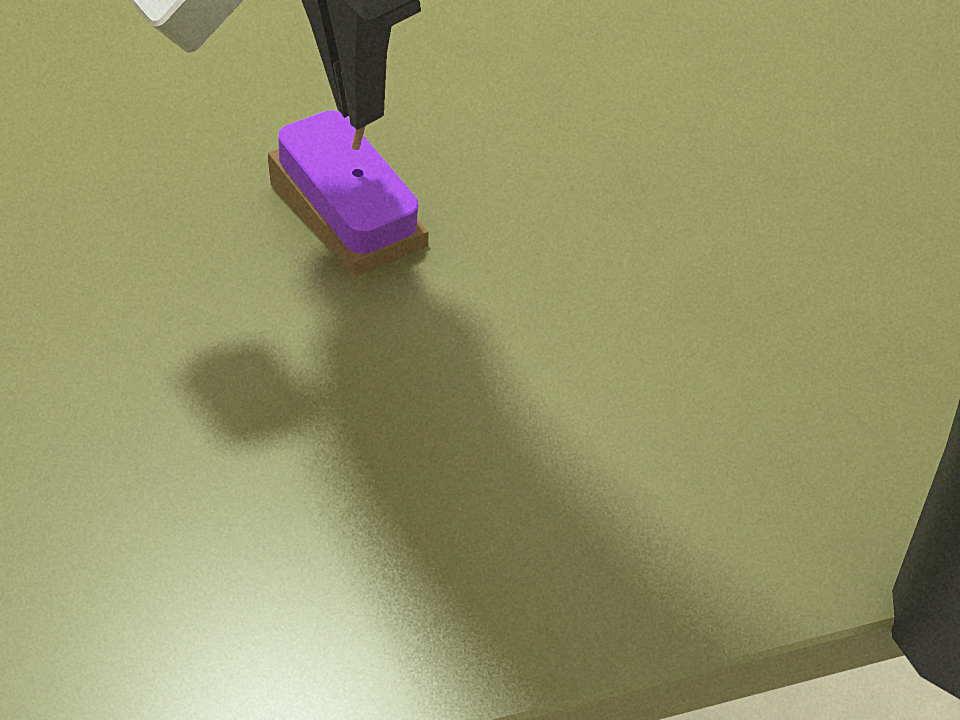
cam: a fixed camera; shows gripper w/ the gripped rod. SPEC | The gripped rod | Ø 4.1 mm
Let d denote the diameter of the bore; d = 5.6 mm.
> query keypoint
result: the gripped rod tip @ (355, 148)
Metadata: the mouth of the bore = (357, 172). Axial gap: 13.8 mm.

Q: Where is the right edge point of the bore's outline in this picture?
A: (363, 173)
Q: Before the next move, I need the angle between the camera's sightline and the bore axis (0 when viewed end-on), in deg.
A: 46 degrees
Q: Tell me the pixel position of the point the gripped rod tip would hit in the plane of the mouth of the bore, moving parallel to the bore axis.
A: (354, 169)
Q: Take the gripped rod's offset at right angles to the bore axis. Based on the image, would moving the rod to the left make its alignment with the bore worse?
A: Yes
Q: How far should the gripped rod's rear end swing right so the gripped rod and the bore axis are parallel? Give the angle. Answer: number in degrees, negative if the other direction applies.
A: -9
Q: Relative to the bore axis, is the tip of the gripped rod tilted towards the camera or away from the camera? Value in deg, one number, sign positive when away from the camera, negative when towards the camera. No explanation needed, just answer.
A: -3
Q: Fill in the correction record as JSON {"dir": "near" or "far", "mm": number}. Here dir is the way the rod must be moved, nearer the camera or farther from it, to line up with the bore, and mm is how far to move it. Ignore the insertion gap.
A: {"dir": "near", "mm": 2.4}
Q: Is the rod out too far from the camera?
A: Yes
